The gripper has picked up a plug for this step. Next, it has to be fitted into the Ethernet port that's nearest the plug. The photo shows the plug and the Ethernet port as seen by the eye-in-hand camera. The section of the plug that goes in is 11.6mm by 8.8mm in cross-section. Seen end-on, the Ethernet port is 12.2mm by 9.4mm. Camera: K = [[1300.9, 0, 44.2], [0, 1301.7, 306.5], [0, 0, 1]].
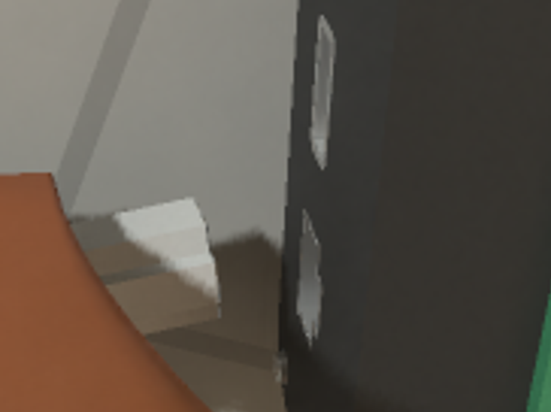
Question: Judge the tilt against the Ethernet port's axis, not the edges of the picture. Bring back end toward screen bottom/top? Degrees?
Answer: Toward screen top, 9°

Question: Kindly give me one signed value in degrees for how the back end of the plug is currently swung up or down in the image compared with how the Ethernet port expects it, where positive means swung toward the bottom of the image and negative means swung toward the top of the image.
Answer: +9°

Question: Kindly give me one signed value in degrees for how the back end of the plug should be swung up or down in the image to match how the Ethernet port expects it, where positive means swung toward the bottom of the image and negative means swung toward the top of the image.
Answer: -9°

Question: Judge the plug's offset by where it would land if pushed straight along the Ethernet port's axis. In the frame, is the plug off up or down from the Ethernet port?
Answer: up

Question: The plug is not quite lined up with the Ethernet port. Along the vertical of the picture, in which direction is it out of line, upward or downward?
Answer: Upward
